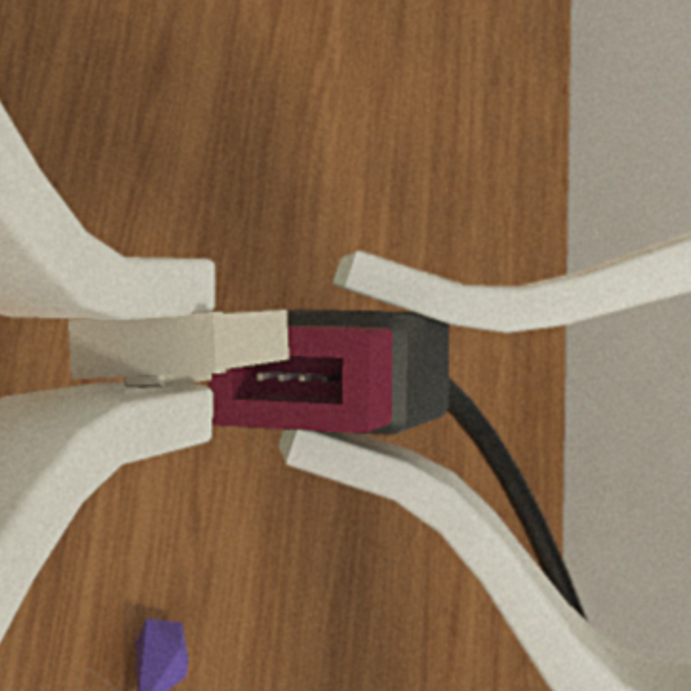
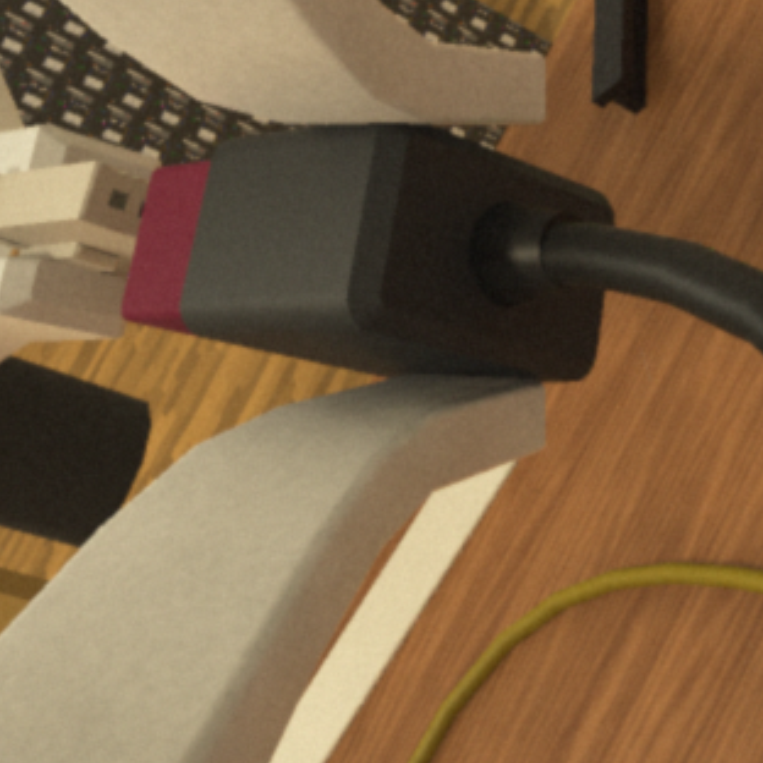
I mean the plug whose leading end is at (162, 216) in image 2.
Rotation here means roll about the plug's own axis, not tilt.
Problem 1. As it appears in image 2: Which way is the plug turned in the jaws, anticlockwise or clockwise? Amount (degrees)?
4° clockwise
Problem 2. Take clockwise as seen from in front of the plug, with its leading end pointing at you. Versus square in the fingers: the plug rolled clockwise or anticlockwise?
Clockwise
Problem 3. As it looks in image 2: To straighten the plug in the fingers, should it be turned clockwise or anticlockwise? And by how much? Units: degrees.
4° anticlockwise
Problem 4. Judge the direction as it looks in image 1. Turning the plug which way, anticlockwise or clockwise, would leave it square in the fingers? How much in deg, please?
4° clockwise
